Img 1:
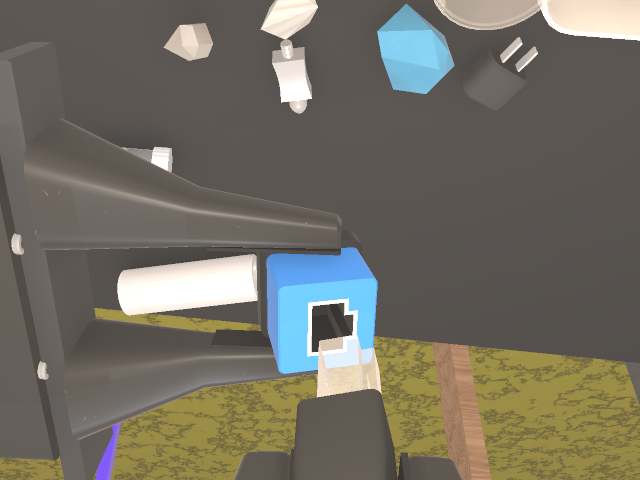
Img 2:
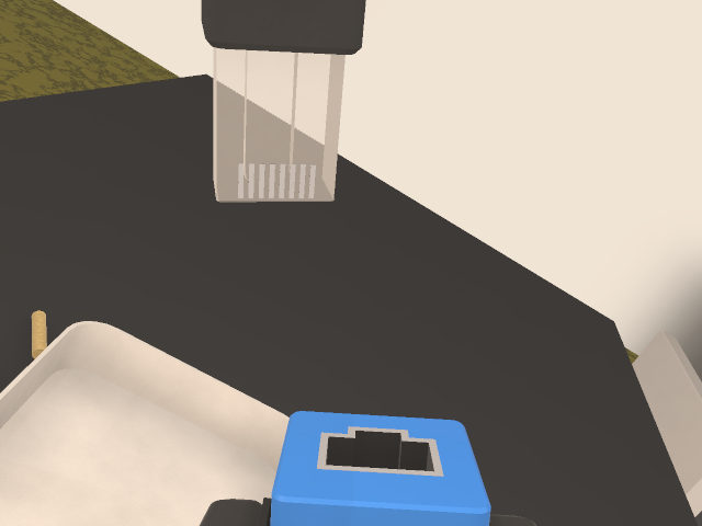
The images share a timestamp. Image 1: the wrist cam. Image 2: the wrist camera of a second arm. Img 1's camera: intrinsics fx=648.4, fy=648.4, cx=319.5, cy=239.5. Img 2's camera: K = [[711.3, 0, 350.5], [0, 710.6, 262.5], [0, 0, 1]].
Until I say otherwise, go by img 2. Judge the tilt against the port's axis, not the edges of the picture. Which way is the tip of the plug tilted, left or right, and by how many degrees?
Left, 1.5 degrees
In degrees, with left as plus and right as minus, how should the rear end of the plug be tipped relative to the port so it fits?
+1.5°
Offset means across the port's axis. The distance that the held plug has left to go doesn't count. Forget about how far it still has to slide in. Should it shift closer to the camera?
No
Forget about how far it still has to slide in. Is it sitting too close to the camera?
Yes
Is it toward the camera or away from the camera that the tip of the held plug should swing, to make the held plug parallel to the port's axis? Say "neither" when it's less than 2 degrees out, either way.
Toward
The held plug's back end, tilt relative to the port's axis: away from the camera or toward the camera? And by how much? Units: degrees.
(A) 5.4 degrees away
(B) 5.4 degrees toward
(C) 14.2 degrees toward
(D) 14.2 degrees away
C
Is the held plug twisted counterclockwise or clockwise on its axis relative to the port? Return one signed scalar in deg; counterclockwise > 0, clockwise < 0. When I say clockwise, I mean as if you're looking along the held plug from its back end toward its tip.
14.3
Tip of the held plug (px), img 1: (345, 363)
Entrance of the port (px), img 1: (327, 327)
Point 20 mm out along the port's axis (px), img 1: (351, 382)
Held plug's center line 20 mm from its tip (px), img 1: (347, 450)
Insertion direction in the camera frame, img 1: [-0.23, -0.42, 0.88]
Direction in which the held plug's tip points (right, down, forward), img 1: [0.02, -0.46, 0.89]
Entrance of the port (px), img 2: (379, 453)
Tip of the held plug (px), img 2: (272, 190)
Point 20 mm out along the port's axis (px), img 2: (390, 289)
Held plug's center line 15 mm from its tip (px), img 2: (278, 40)
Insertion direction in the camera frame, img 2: [-0.06, 0.98, 0.20]
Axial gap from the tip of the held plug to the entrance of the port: 3.08 cm
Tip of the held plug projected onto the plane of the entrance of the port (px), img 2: (262, 466)
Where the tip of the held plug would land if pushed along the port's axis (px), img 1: (307, 278)
